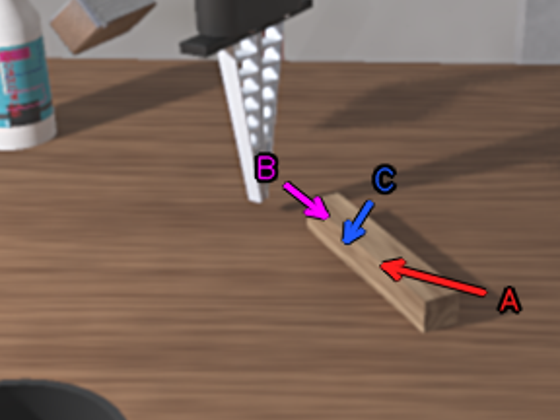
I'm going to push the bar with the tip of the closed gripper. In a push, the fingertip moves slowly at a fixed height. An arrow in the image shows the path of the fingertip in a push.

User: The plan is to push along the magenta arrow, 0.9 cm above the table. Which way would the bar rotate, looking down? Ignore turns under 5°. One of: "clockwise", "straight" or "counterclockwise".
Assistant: straight
